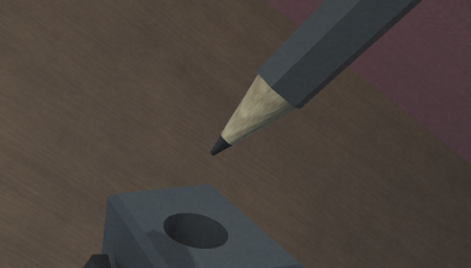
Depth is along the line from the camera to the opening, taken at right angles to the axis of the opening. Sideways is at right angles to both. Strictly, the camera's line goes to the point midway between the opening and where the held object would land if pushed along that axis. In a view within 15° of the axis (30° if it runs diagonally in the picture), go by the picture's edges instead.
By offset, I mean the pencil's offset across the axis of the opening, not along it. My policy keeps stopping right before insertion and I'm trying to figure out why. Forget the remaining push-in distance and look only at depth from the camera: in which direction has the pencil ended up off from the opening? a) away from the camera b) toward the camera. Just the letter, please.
a
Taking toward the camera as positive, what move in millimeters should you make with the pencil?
2.6 mm
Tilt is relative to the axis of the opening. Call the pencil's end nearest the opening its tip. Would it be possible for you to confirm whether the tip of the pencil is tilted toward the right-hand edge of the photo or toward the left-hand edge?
It is tilted toward the left-hand edge.
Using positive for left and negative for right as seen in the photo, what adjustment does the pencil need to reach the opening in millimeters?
-0.6 mm
